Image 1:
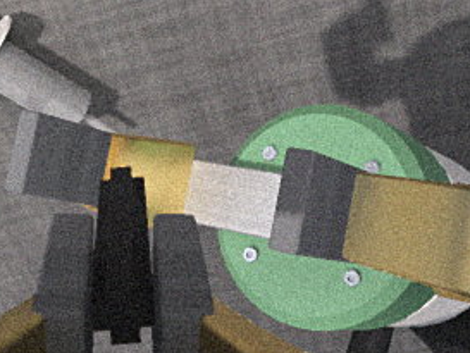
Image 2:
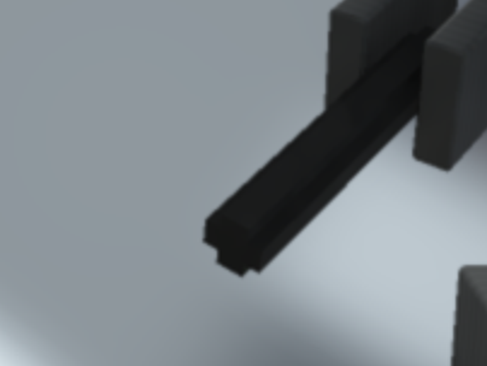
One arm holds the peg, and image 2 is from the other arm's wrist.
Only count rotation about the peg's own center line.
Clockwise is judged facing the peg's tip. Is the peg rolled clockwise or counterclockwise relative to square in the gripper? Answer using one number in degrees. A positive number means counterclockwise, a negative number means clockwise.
-6
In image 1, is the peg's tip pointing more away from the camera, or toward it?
away
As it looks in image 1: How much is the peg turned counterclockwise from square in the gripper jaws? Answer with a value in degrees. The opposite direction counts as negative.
6
